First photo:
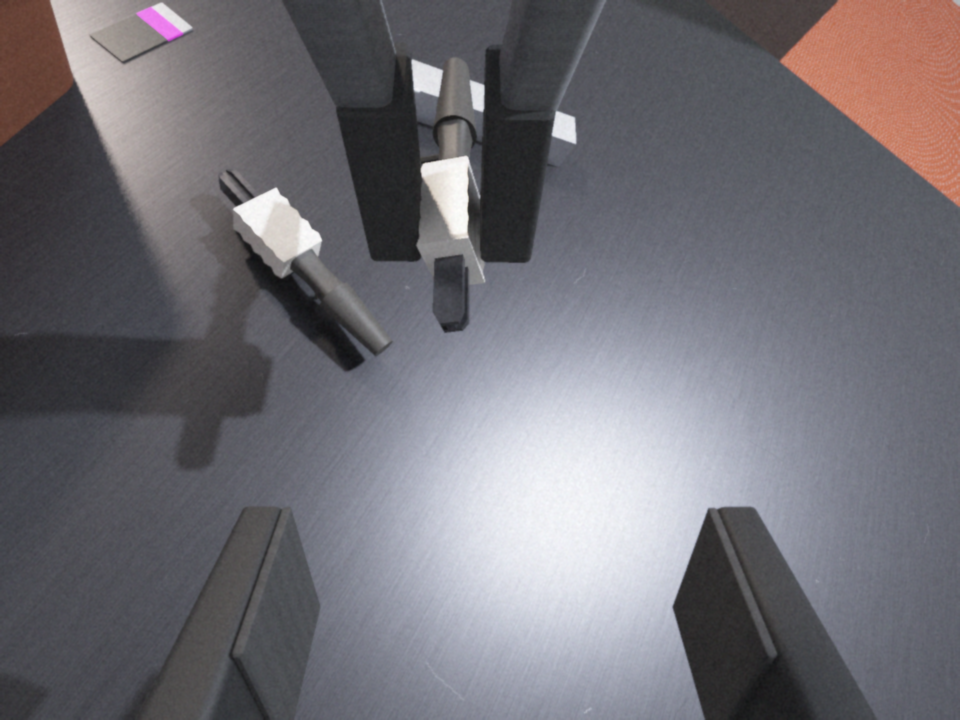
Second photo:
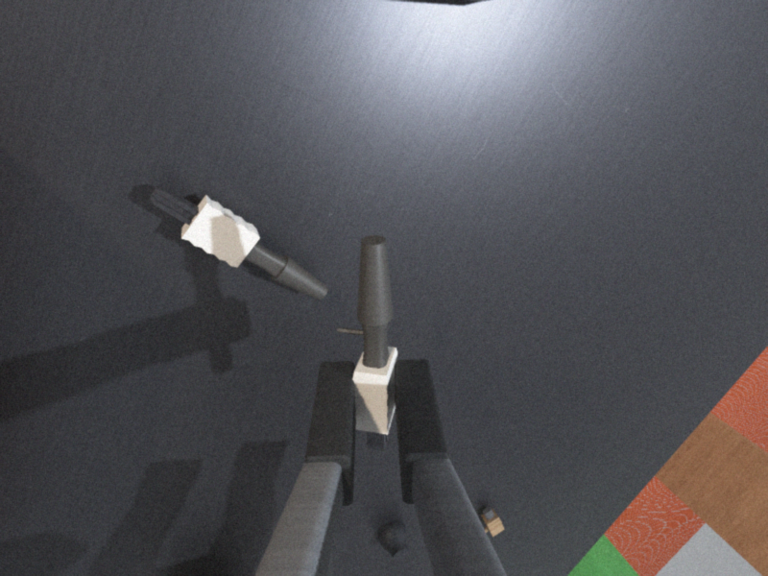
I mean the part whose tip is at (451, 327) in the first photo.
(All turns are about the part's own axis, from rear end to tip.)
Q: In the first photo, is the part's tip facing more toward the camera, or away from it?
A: Toward
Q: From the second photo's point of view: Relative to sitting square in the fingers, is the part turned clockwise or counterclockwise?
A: Clockwise
